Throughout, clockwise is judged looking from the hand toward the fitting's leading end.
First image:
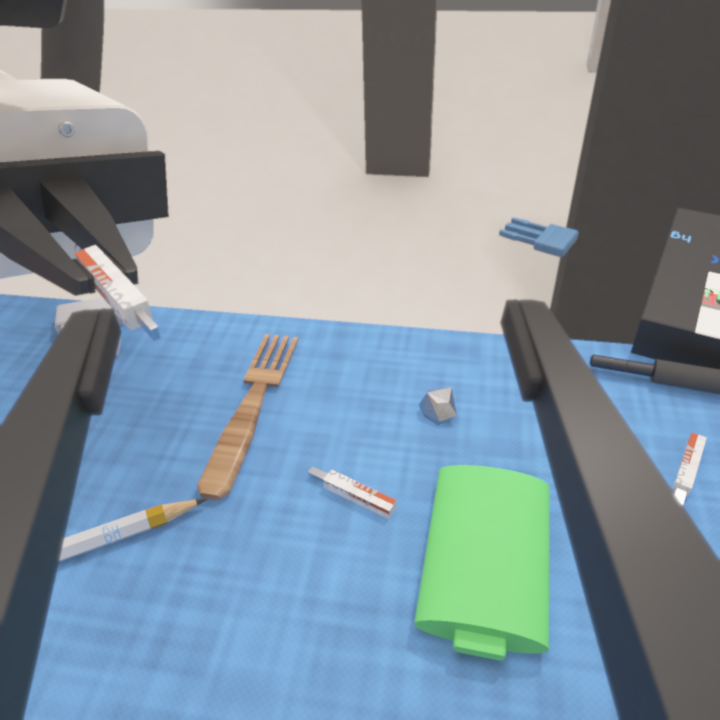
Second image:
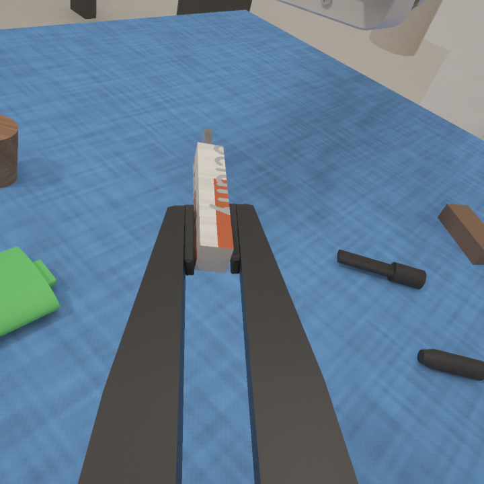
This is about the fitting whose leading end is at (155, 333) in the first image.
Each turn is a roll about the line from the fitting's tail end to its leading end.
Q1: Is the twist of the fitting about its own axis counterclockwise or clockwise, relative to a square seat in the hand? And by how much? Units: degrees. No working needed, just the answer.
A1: 12 degrees clockwise
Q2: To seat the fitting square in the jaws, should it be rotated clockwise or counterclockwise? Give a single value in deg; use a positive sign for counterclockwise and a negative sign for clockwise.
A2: +12
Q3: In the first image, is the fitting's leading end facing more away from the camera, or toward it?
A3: toward
